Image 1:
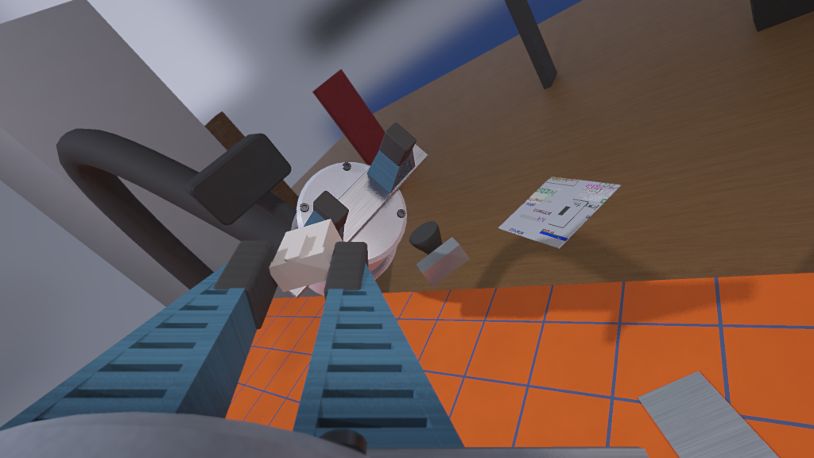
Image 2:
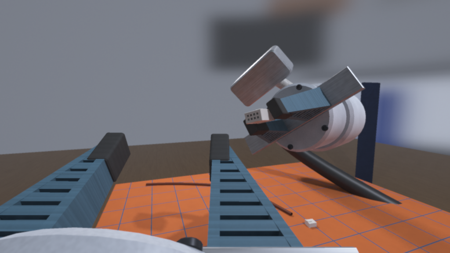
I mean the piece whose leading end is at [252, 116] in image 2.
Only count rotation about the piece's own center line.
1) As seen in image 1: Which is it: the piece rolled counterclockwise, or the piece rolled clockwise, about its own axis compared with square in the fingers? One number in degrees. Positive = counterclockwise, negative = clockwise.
20

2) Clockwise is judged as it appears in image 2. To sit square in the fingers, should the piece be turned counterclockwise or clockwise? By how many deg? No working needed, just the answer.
counterclockwise, 20 degrees

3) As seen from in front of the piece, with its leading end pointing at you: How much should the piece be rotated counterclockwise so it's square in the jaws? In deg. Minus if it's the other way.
20
